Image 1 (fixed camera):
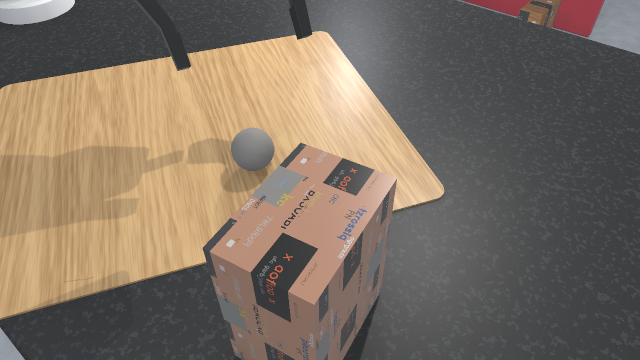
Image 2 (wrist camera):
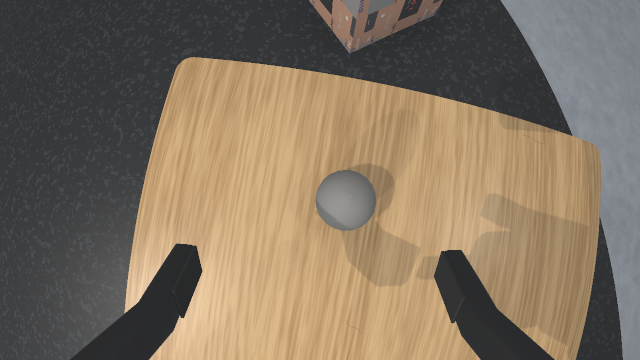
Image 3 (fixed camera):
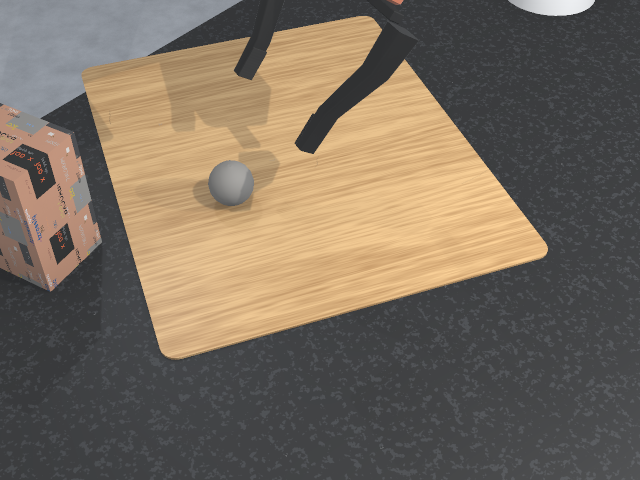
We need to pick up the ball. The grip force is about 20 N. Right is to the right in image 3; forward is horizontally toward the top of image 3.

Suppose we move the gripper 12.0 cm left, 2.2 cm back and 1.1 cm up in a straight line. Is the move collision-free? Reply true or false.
true
